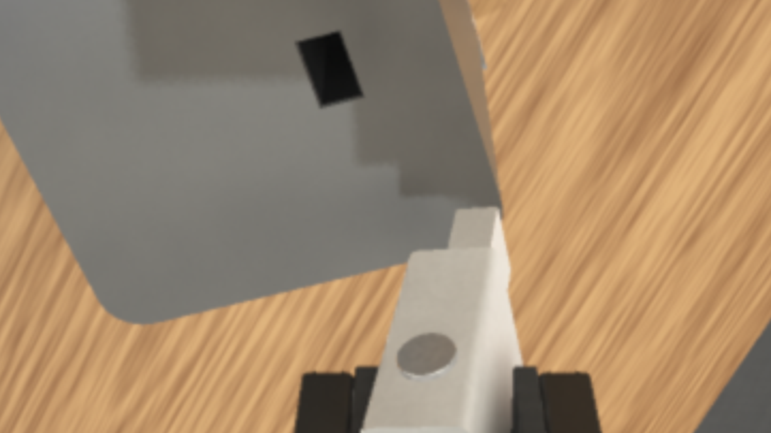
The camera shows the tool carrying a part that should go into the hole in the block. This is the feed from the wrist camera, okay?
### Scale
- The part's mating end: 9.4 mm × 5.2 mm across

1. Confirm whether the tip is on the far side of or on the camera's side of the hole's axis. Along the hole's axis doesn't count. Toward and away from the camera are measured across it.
far side
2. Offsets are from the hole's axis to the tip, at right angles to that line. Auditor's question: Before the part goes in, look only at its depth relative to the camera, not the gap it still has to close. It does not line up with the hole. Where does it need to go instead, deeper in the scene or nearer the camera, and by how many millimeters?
Nearer the camera, 18.4 mm
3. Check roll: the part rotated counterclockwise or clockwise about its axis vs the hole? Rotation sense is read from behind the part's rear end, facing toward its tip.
clockwise
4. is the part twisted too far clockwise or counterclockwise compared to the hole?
clockwise
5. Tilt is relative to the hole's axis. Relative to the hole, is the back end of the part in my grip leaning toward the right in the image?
No
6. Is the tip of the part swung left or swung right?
It's swung right.
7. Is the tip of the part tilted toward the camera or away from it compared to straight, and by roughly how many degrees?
Away from the camera, 2°
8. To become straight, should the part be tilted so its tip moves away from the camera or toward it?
It should be tilted so its tip moves toward the camera.
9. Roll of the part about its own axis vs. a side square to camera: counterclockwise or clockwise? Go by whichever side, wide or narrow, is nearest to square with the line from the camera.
counterclockwise
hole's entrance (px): [329, 70]
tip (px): [484, 237]
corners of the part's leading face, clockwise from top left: [458, 209], [497, 206], [509, 265], [471, 267]
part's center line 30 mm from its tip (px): [449, 420]
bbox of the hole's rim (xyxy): [297, 32, 361, 106]
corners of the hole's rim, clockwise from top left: [297, 43], [338, 32], [361, 96], [321, 106]
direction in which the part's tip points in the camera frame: [0.16, -0.42, 0.89]
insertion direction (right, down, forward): [-0.03, -0.45, 0.89]
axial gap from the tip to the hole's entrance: 10.9 mm
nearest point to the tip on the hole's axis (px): [325, 118]
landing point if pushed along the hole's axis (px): [477, 184]
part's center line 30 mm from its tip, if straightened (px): [507, 429]
